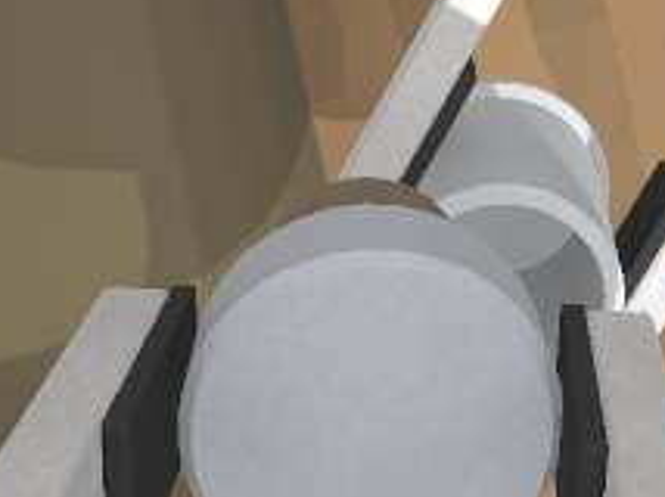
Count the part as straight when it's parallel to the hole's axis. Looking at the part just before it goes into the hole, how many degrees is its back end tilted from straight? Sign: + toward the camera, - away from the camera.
+2°
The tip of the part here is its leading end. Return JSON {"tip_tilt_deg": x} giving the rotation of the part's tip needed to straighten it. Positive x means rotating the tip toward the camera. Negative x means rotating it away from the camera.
{"tip_tilt_deg": 2}
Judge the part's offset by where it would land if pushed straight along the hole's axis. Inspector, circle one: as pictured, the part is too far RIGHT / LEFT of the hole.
Left
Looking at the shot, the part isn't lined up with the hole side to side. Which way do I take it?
Right
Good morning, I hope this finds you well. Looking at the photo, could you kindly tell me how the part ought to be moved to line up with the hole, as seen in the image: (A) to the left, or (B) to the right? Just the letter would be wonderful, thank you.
B
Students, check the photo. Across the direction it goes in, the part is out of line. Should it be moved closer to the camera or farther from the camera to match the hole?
Farther
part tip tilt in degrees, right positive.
-6
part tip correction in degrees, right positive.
6
